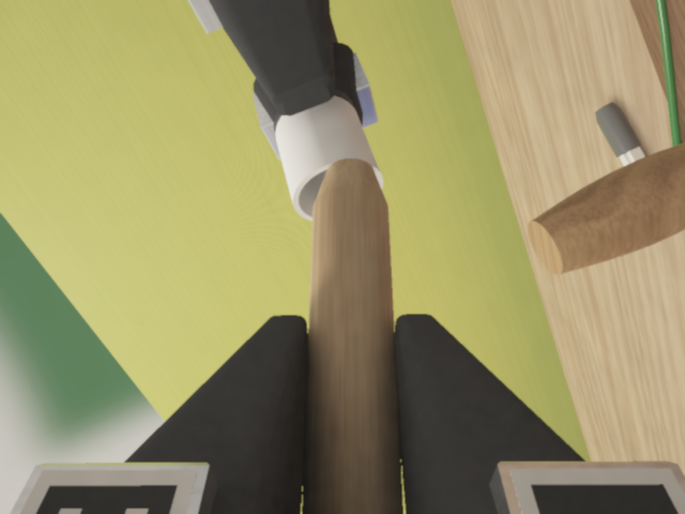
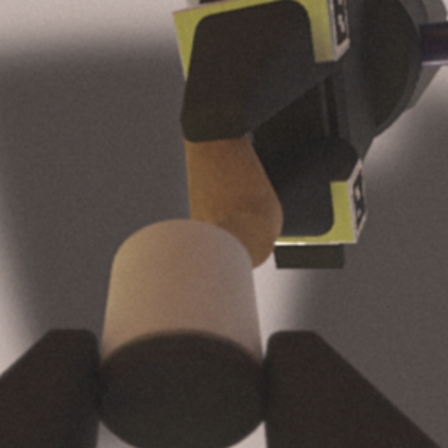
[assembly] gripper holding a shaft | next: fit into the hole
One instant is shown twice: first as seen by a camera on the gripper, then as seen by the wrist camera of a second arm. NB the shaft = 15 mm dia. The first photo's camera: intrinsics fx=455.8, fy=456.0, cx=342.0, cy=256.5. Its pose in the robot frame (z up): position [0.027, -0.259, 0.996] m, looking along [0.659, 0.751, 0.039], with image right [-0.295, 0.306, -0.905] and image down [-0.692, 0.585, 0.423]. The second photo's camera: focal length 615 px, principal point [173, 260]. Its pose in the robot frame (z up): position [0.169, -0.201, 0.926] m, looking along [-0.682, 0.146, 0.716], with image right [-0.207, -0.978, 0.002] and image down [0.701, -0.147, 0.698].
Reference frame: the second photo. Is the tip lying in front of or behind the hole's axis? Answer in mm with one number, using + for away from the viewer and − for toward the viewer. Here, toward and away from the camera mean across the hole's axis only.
-3.5
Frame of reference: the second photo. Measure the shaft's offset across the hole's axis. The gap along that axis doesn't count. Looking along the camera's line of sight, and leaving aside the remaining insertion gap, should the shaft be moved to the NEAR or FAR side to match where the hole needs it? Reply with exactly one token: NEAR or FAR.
FAR
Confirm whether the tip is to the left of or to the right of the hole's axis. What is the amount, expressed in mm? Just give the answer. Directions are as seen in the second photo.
9.4 mm right
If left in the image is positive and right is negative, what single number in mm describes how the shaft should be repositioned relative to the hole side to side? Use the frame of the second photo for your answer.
+9.4 mm
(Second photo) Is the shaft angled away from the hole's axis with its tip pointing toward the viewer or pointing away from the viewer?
toward
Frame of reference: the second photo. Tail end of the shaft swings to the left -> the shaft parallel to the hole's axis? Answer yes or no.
no
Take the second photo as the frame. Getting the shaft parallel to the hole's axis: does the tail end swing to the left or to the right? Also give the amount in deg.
2° right
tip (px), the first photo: [350, 173]
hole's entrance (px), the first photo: [338, 194]
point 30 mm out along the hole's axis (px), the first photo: [377, 310]
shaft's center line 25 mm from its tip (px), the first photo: [351, 284]
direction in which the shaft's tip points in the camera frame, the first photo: [0.00, -0.90, 0.44]
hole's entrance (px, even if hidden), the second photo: [182, 275]
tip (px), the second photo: [242, 242]
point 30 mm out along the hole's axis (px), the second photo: [182, 171]
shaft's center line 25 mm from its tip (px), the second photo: [228, 191]
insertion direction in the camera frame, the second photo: [-0.01, 0.64, -0.77]
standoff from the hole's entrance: 2.9 mm
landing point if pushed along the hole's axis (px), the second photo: [244, 254]
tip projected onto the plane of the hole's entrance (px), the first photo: [346, 162]
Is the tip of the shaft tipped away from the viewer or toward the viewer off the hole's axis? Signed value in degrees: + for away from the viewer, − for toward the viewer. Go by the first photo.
-2
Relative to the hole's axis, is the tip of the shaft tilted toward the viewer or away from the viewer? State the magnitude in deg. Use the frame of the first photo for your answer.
2° toward
